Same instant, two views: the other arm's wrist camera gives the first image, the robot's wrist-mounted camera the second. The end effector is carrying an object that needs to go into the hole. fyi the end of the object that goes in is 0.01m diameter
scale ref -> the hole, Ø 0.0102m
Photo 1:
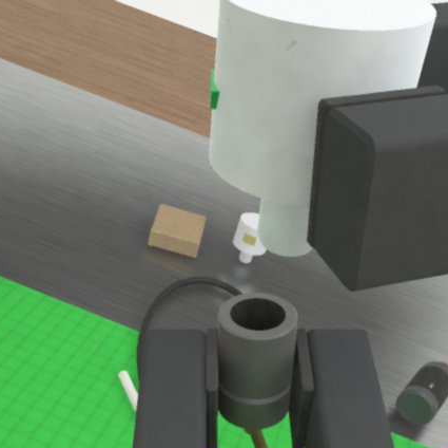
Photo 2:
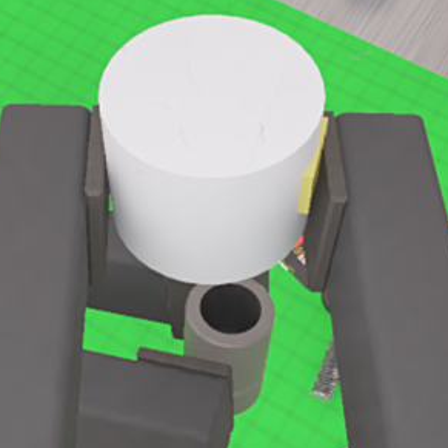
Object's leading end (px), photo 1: (286, 242)
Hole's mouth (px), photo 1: (257, 313)
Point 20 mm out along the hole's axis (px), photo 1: (263, 212)
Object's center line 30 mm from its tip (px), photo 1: (320, 41)
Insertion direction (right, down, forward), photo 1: [0.00, 0.75, 0.66]
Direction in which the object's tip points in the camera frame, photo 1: [-0.07, 0.73, 0.68]
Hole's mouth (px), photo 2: (230, 308)
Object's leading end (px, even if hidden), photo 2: (209, 257)
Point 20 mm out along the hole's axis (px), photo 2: (240, 230)
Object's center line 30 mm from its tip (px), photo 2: (210, 119)
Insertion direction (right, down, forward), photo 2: [-0.01, 0.66, 0.75]
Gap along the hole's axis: 16.7 mm
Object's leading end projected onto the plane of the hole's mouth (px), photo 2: (203, 320)
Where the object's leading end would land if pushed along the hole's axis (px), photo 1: (279, 325)
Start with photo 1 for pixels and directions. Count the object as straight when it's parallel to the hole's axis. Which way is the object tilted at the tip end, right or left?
Left
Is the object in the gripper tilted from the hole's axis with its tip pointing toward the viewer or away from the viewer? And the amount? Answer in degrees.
Away, 1°
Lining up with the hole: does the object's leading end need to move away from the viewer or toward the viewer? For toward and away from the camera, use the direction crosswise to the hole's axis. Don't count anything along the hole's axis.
Away
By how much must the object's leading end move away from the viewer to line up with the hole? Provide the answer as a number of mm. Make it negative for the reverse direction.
3.2
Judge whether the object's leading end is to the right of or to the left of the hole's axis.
Right
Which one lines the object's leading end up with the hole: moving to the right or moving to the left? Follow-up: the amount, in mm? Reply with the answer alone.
Left, 4.1 mm
